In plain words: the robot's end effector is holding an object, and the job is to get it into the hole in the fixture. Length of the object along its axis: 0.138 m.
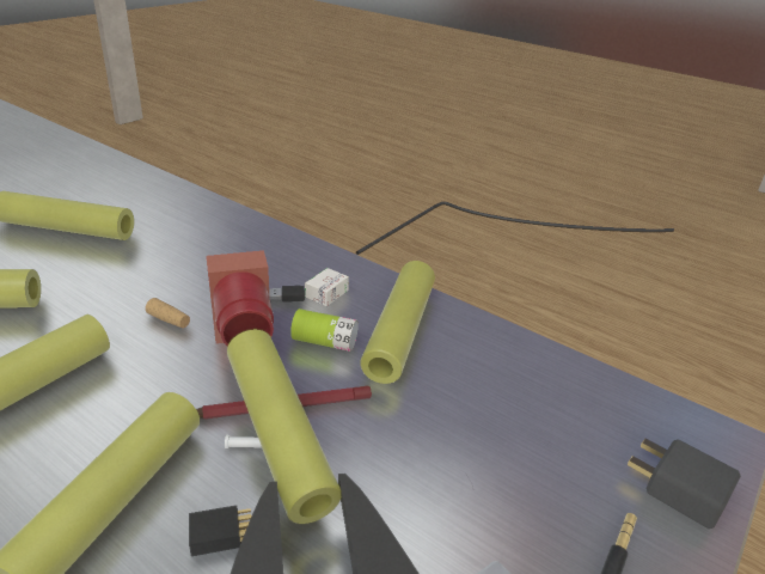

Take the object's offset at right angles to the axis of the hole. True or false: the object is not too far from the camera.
False
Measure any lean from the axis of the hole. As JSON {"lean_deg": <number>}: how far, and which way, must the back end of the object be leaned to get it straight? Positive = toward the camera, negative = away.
{"lean_deg": 5.3}
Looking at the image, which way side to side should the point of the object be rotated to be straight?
Right
